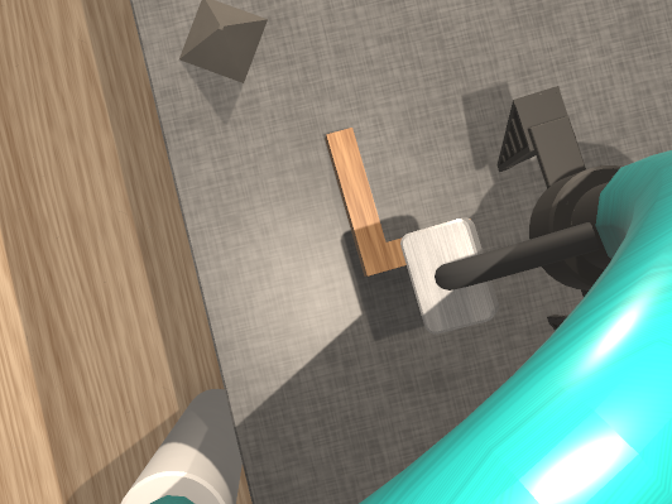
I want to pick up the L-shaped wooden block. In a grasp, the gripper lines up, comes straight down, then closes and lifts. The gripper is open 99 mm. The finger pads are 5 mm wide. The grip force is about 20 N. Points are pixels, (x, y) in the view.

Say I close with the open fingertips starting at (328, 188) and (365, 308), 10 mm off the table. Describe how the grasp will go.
The fingers miss it, and close on air.
